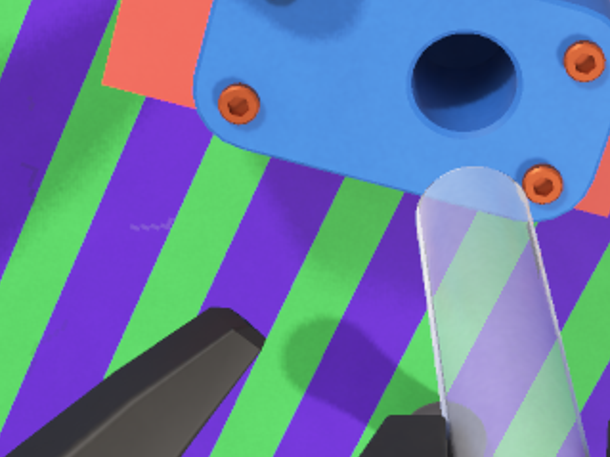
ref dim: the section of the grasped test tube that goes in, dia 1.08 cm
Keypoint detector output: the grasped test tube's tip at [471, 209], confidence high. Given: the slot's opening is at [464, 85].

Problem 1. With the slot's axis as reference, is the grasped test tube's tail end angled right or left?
right
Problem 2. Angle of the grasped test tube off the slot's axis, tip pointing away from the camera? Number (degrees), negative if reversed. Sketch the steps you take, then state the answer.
Tip at [471, 209]
30 mm back along its center line: [511, 422]
If it were straight, that would be at [484, 370]
The difference has a component of 57.3 px farther from the camera
At about 11.07 px/mm, that's 57.3 / 11.07 = 5.2 mm
Its tail end leans asin(5.2 / 30) = 10° that way, so its tip points closer to the camera
Final answer: -10
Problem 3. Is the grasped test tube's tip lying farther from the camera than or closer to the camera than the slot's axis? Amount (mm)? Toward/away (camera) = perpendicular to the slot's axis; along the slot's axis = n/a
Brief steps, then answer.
Tip at [471, 209], slot at [464, 85]
Gap along the axis ≈ 22.5 mm
Pushed straight in, it lands at [464, 121]
Its miss has a component of 36.2 px farther from the camera
Scale that way ≈ 8.67 px/mm
Offset = 36.2 / 8.67 = 4.2 mm
Final answer: 4.2 mm farther
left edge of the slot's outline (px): [411, 89]
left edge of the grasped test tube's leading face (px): [420, 215]
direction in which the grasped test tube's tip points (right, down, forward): [-0.07, -0.48, 0.87]
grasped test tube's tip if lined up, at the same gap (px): [471, 168]
